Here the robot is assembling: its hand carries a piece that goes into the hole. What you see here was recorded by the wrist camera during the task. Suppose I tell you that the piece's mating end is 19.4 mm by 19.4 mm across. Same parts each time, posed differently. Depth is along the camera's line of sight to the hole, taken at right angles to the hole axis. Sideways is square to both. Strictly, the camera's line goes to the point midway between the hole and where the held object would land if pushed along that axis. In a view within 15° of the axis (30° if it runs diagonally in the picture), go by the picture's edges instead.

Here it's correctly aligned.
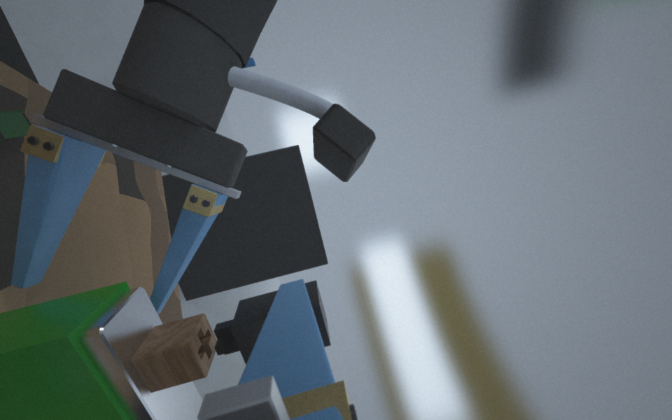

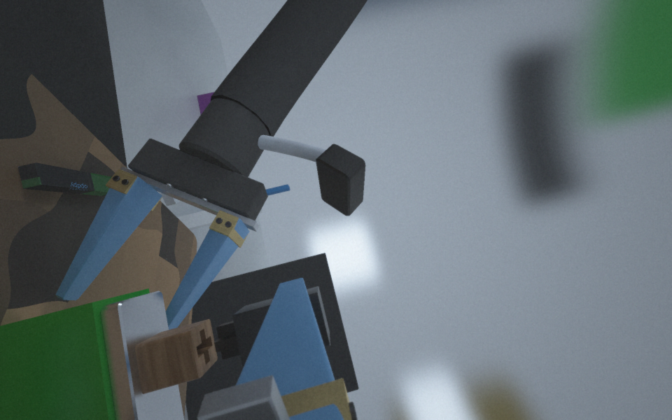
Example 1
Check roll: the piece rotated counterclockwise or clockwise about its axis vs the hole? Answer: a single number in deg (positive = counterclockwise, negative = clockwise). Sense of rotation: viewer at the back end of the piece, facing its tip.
0
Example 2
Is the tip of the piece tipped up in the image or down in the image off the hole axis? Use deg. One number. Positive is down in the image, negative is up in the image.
0
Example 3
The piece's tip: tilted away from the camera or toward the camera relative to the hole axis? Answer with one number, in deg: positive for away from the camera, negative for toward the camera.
0
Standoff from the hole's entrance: 10.0 mm
